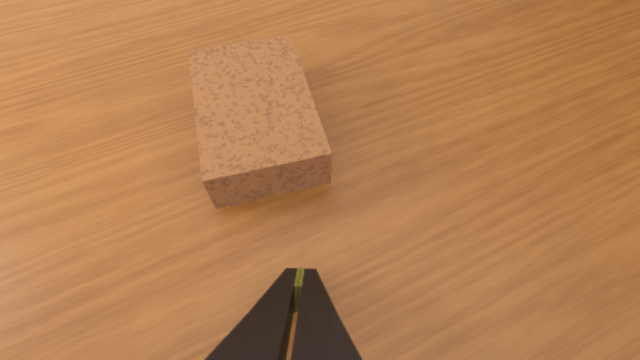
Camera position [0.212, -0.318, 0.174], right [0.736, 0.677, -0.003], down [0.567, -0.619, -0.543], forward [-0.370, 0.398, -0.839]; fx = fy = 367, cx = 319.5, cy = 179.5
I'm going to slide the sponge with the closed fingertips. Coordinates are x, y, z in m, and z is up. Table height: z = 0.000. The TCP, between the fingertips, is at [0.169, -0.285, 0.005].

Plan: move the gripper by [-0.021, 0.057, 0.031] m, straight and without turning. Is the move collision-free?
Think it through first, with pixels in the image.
Path of the gripper's tip: [301, 279] to [350, 142]
Height above the table: 0.005 m to 0.036 m
Nothing is in the way.
Answer: Yes.
